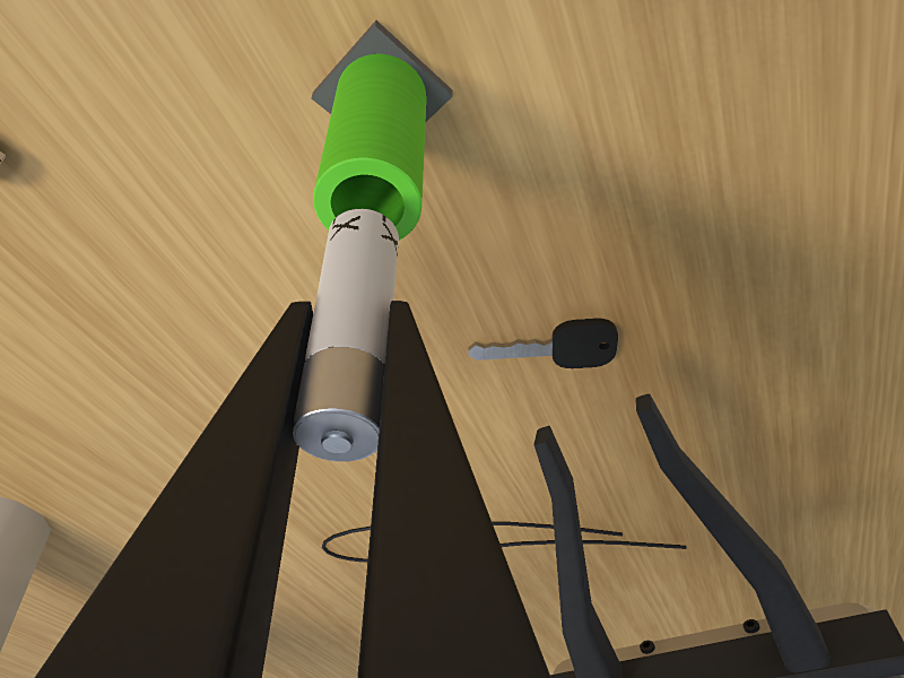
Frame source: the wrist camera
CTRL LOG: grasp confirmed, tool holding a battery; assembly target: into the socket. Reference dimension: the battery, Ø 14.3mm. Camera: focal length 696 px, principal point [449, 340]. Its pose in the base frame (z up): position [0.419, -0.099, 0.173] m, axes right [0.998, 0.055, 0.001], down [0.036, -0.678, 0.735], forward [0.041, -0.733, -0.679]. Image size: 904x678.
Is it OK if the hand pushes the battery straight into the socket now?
Yes. It's lined up and straight, so push it straight in.
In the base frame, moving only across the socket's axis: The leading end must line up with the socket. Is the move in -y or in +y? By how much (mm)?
+y, 0.1 mm
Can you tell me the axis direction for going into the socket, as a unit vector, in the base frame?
[0.00, 0.00, -1.00]
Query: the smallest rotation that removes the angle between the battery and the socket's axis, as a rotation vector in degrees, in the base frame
[0, 0, 0]
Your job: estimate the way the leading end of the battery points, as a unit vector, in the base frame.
[0.00, 0.00, -1.00]
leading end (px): [364, 236]
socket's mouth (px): [367, 205]
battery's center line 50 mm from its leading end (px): [337, 438]
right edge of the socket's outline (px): [403, 211]
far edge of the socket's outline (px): [363, 234]
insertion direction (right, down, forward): [0.00, -0.73, 0.68]
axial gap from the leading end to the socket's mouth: 10.1 mm
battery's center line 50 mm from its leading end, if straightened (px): [337, 438]
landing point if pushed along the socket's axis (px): [367, 206]
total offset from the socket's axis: 0.1 mm
